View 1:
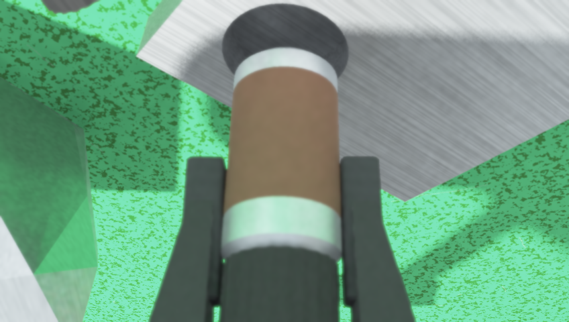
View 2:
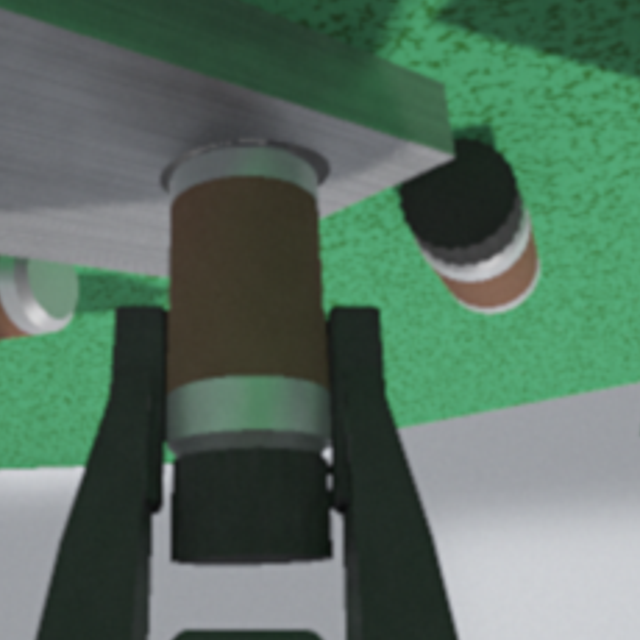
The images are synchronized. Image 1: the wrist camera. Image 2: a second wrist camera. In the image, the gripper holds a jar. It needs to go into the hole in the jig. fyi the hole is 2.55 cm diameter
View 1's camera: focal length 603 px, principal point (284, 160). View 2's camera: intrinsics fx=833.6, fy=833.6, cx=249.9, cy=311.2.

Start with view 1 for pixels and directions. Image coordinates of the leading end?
(286, 74)

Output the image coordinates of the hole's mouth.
(285, 53)

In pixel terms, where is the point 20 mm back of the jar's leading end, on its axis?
(283, 158)

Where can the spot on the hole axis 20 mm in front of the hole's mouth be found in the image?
(277, 131)

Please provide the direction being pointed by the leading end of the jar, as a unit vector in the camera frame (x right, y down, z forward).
[0.02, -0.87, 0.49]

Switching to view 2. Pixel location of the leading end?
(243, 173)

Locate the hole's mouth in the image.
(245, 177)

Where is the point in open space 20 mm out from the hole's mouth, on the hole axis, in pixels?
(254, 307)

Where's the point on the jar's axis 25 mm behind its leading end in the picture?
(247, 338)

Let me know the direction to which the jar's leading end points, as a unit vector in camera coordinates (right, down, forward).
[-0.02, -0.94, 0.34]

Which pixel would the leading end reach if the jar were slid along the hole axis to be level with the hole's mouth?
(243, 165)

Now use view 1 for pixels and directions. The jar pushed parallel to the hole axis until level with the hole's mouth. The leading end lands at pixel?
(286, 70)

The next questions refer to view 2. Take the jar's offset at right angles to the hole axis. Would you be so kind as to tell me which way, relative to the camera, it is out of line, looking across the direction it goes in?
Toward the camera

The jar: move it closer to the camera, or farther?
Farther

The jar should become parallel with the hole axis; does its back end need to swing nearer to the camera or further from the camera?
Further

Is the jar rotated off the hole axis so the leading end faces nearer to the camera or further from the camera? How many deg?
Further, 7°

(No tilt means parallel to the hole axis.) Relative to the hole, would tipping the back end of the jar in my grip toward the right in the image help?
Yes

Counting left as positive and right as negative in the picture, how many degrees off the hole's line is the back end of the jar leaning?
3°
